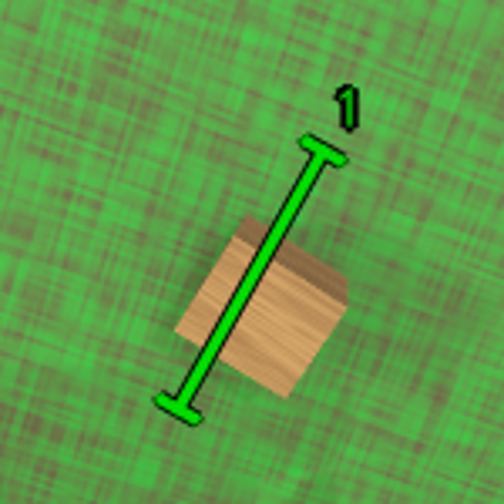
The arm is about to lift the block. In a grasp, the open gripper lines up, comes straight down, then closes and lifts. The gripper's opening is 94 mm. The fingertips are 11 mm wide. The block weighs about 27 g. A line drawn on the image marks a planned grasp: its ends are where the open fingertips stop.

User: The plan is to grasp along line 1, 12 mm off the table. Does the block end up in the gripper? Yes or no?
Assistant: Yes
